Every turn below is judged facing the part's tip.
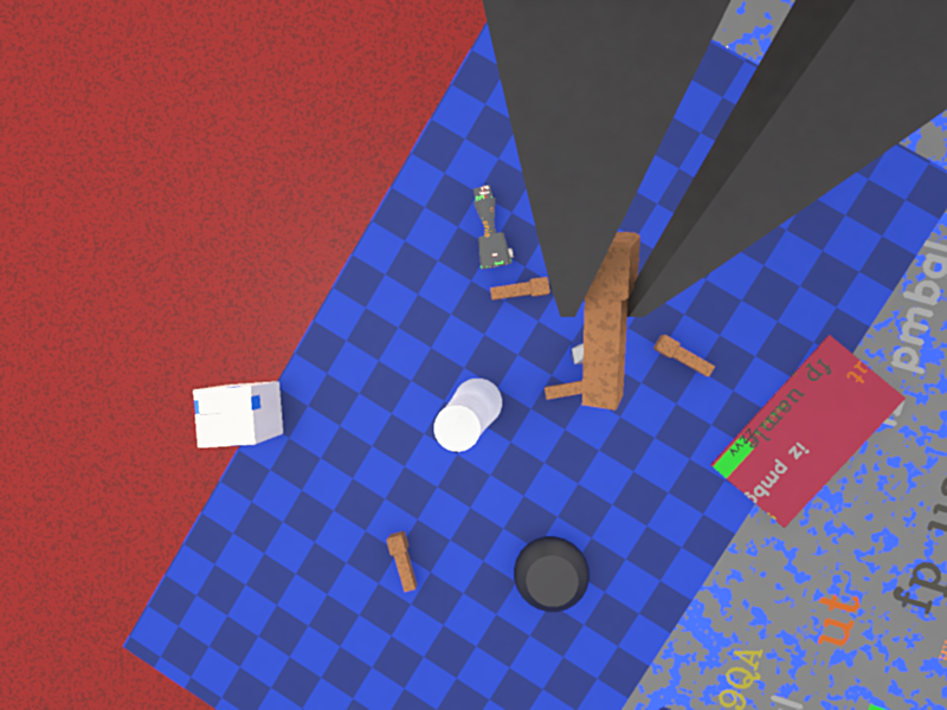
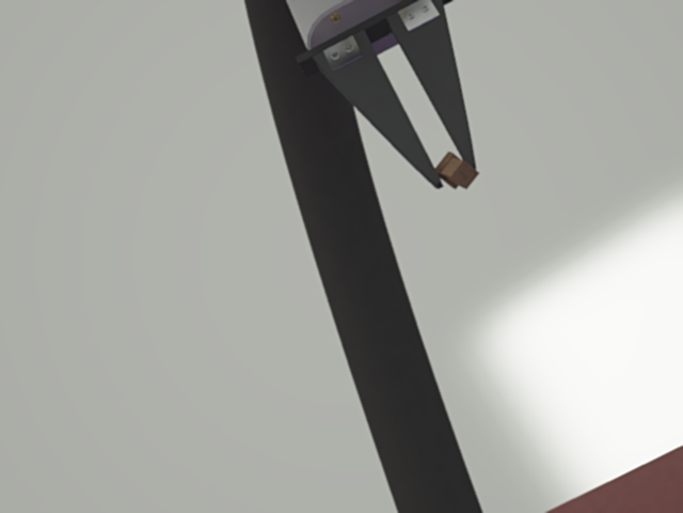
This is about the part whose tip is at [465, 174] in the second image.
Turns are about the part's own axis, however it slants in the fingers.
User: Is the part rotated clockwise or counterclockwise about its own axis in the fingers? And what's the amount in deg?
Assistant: Counterclockwise, 26 degrees

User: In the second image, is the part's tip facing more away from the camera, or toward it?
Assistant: Toward

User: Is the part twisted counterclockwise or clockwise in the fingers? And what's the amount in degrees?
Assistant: Counterclockwise, 26 degrees
